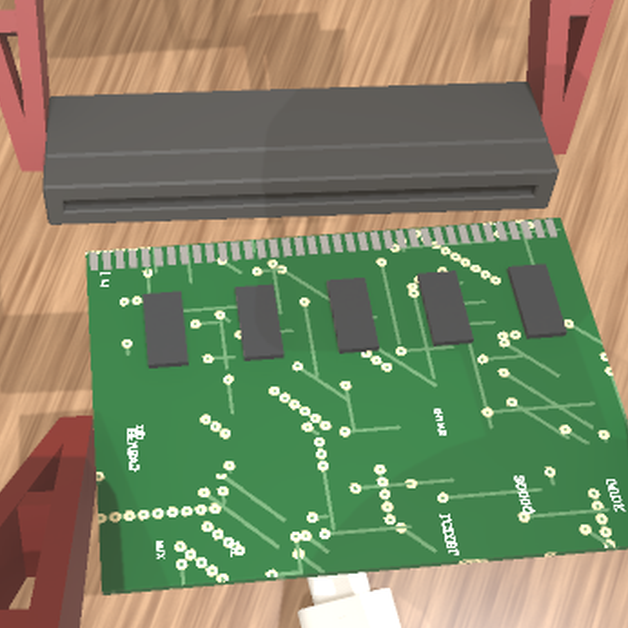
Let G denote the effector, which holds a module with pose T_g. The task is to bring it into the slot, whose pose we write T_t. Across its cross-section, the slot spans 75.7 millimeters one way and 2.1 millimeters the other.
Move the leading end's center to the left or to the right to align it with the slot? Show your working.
Leading end at [324, 236], slot at [300, 199]
Gap along the axis ≈ 7.2 mm
Pushed straight in, it lands at [320, 205]
Its miss has a component of 18.5 px to the right
Scale that way ≈ 6.26 px/mm
Offset = 18.5 / 6.26 = 3.0 mm
=> left
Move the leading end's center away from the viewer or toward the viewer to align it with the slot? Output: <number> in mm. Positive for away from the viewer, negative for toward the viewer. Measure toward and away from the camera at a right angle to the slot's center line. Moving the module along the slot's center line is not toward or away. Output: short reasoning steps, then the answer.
Leading end at [324, 236], slot at [300, 199]
Gap along the axis ≈ 7.2 mm
Pushed straight in, it lands at [320, 205]
Its miss has a component of 10.0 px away from the viewer
Scale that way ≈ 4.75 px/mm
Offset = 10.0 / 4.75 = 2.1 mm
=> -2.1
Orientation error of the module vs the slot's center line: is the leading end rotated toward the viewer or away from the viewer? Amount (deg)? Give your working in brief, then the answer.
If it were straight, the module would be seen about 44° from end-on
It's seen about 50° from end-on
Its rear end leans 50 - 44 = 6° away from the viewer, so its leading end points toward the viewer
=> toward, 6°
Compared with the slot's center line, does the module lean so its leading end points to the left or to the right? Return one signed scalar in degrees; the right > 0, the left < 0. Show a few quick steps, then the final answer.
Leading end at [324, 236]
50 mm back along its center line: [378, 520]
If it were straight, that would be at [363, 502]
The difference has a component of 13.1 px to the right
At about 7.6 px/mm, that's 13.1 / 7.6 = 1.7 mm
Its rear end leans asin(1.7 / 50) = 2° that way, so its leading end points to the left
=> -2
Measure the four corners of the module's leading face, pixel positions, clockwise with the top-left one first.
[95, 250], [550, 217], [547, 224], [96, 257]
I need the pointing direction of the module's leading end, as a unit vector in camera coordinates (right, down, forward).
[-0.09, -0.87, 0.49]
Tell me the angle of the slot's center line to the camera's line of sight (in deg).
42°
